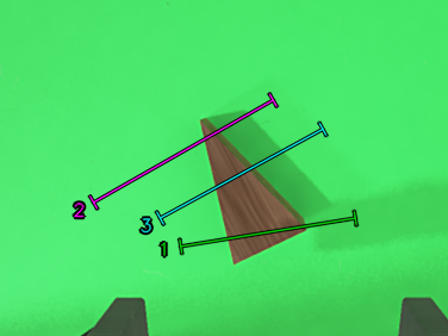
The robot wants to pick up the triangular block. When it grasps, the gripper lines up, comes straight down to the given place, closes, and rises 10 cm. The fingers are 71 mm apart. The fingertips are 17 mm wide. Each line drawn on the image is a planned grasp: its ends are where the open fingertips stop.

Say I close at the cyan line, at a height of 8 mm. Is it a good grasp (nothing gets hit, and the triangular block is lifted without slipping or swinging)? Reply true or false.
true
